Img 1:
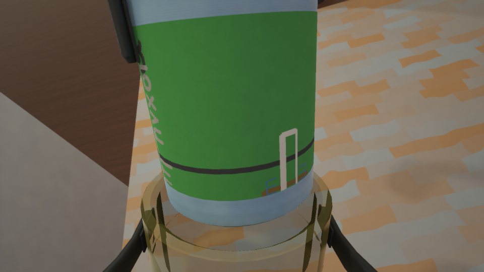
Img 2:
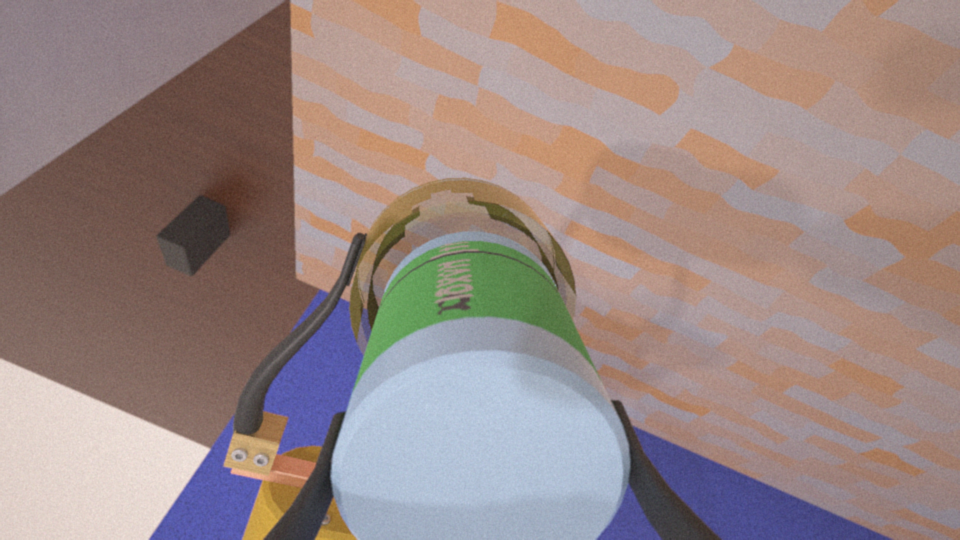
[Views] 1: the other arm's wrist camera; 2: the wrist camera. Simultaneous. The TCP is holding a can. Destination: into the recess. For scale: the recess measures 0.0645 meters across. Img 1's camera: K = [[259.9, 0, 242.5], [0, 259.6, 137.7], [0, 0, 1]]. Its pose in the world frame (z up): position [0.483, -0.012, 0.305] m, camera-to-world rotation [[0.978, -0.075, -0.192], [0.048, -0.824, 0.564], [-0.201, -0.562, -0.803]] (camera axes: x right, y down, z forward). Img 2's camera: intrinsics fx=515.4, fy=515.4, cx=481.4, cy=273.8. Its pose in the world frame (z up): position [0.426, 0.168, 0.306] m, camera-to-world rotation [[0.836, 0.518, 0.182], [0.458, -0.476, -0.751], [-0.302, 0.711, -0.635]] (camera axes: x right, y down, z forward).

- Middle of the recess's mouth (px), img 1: (237, 186)
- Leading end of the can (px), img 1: (240, 181)
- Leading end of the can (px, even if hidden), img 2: (471, 314)
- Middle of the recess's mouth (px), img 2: (465, 311)
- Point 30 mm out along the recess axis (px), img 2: (475, 361)
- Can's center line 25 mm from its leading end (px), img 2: (473, 353)
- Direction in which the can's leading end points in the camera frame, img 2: [-0.05, -0.37, 0.93]
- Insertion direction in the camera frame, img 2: [-0.12, -0.40, 0.91]
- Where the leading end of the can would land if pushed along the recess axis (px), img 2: (470, 311)
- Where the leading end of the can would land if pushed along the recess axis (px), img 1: (240, 186)
